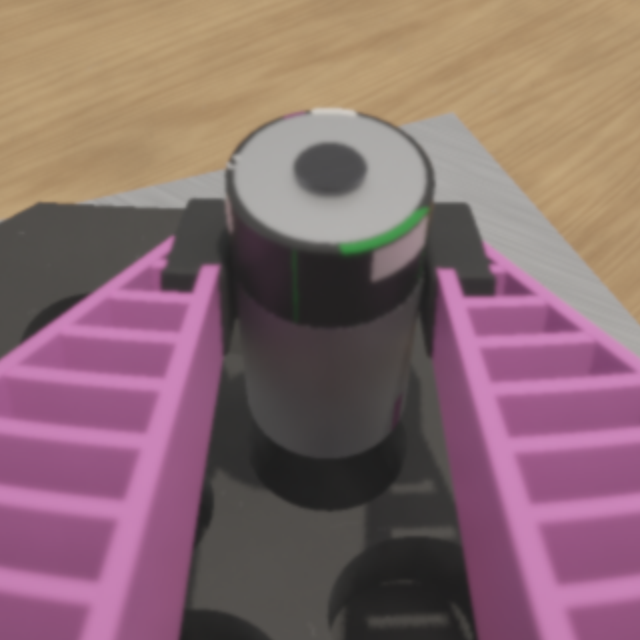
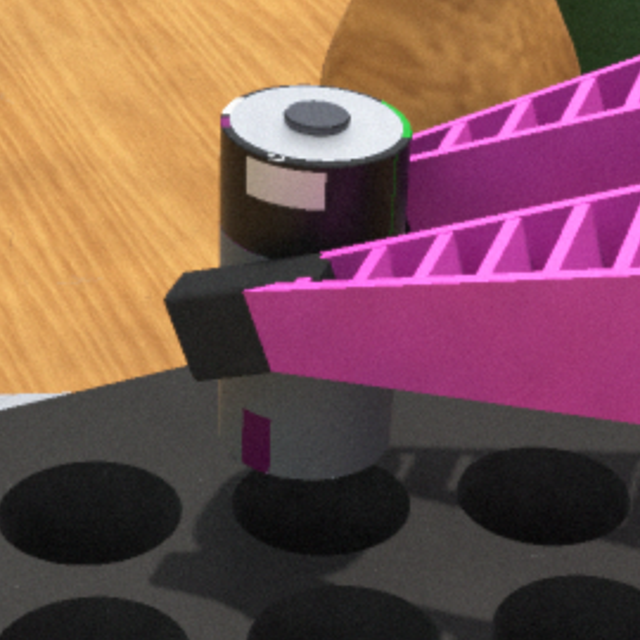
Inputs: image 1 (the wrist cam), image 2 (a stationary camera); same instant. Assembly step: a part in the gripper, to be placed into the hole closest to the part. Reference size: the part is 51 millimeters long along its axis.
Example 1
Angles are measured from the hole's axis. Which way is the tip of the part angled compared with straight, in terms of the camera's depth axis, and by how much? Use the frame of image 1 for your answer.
Away from the camera, 2°

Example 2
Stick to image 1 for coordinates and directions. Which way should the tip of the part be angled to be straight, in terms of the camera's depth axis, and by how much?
Toward the camera, 2°

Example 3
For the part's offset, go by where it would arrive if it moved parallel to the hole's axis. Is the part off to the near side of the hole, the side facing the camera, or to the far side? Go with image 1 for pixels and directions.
far

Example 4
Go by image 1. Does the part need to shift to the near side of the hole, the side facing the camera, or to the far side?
near

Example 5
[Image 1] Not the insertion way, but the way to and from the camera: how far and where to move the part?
2.8 mm closer to the camera
